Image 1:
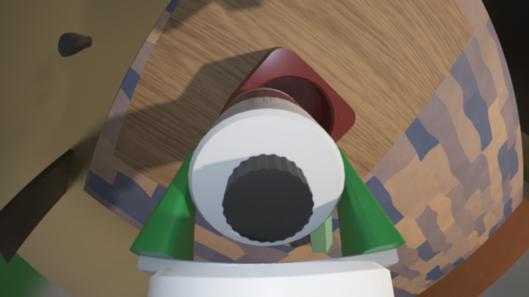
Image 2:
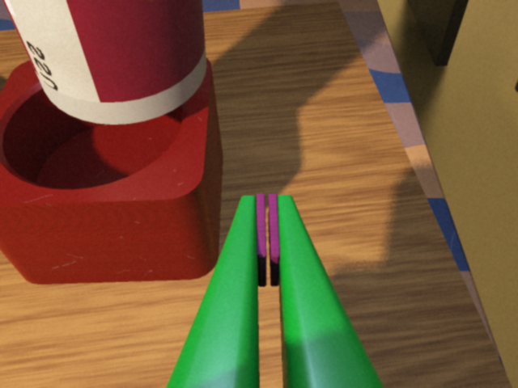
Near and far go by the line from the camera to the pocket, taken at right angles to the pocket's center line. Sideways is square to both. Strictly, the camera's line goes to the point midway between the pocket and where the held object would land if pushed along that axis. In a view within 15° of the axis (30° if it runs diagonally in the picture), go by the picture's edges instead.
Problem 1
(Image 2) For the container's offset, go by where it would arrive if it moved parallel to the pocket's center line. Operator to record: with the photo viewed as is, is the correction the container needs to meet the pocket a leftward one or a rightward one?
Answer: Leftward

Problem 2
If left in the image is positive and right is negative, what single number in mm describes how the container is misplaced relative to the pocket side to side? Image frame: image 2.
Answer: -18.1 mm

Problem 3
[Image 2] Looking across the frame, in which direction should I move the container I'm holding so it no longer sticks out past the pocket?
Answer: To the left.

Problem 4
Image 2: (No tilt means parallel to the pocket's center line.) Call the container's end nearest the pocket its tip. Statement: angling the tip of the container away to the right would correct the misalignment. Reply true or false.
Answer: true

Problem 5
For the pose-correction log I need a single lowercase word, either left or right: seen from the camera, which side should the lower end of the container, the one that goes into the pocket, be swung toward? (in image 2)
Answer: right

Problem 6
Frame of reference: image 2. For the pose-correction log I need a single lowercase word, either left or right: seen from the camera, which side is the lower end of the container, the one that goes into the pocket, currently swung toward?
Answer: left

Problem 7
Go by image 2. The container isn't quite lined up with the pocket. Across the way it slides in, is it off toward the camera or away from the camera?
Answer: away

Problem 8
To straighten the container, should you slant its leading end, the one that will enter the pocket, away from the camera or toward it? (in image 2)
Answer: toward
